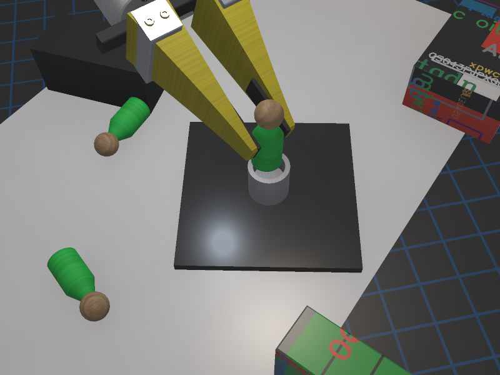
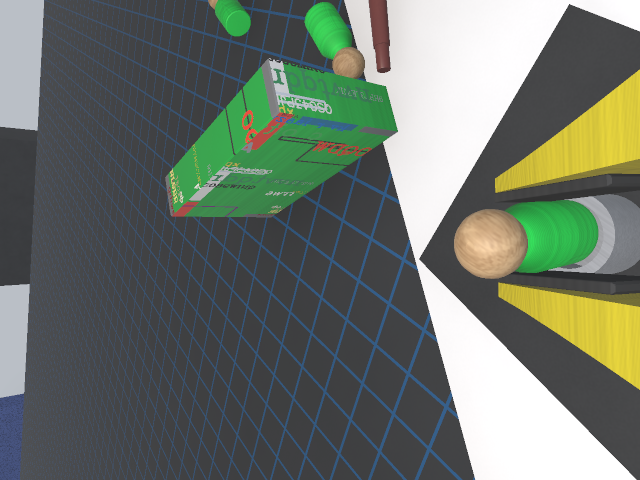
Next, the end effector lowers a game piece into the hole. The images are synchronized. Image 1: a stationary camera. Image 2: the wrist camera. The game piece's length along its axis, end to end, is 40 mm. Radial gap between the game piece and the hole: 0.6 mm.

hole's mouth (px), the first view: (268, 165)
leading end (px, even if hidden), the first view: (266, 160)
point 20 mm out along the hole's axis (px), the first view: (269, 141)
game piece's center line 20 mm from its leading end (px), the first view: (267, 133)
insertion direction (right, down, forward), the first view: [0.02, 0.56, 0.83]
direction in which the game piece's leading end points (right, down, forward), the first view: [-0.02, 0.61, 0.79]
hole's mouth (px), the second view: (567, 235)
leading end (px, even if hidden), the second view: (565, 232)
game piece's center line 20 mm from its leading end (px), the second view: (522, 238)
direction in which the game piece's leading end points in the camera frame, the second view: [0.77, -0.08, 0.64]
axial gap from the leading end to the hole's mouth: 3.8 mm
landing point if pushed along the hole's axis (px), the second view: (572, 231)
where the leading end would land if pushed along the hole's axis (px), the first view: (266, 165)

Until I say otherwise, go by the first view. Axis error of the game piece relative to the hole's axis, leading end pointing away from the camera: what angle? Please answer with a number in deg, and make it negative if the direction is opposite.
-3

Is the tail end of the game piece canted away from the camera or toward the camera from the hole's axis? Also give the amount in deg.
away, 3 deg

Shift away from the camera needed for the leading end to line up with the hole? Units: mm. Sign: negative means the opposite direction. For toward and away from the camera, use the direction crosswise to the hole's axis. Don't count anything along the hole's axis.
-0.5
